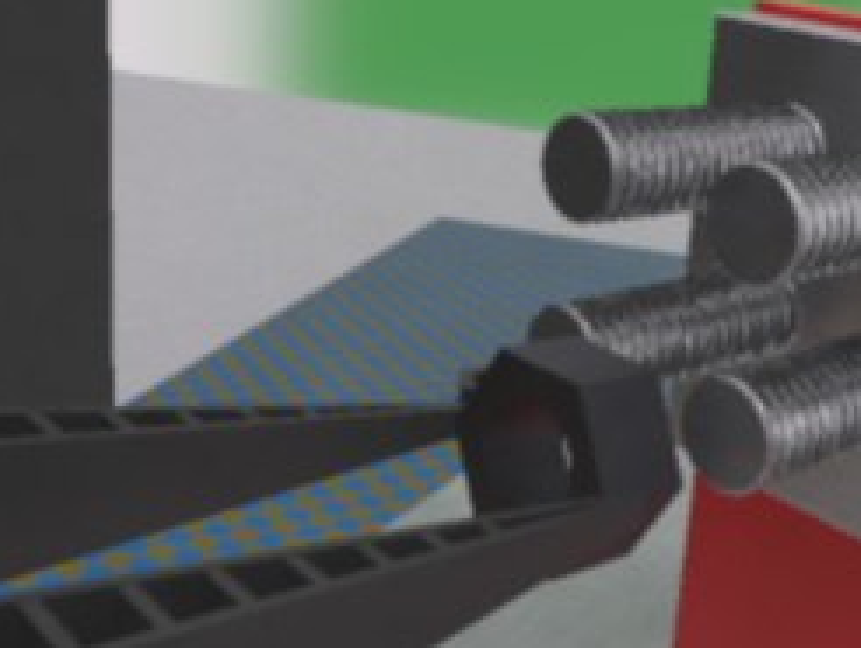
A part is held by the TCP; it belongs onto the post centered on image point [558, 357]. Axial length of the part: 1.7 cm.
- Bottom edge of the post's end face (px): [571, 407]
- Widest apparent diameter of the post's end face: 103 px
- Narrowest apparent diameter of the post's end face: 65 px
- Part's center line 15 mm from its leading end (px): [535, 460]
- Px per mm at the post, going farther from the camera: 3.6
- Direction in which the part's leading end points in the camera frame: [0.66, -0.07, 0.75]
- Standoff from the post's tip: 5.5 mm
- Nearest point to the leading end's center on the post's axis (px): [534, 363]
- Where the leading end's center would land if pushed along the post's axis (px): [628, 436]
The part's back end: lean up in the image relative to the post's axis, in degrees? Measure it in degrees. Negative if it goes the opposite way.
+2.8
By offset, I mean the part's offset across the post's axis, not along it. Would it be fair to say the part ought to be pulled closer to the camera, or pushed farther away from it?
pushed
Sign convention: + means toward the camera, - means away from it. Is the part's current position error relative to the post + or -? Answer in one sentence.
The error is +.
